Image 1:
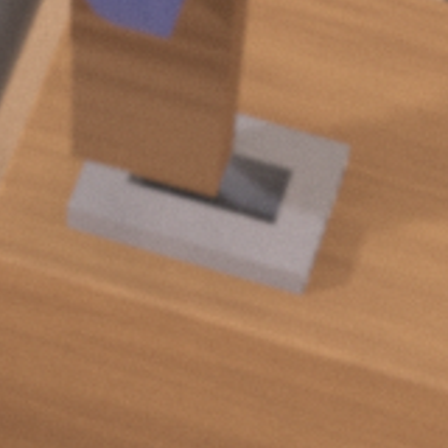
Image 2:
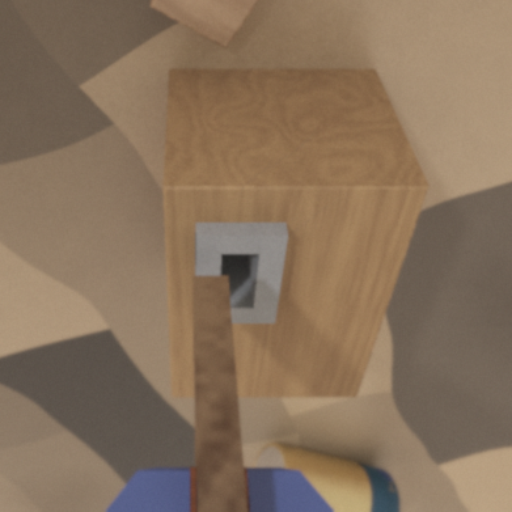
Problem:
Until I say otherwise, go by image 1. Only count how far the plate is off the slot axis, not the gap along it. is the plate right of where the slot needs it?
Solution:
no
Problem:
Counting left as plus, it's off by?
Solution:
6.7 mm
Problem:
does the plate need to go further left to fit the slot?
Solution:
no
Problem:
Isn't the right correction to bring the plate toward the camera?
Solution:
No
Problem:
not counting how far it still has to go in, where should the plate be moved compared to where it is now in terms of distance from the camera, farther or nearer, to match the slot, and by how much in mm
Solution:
farther, 5.2 mm
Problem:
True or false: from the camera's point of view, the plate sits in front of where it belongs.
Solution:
True
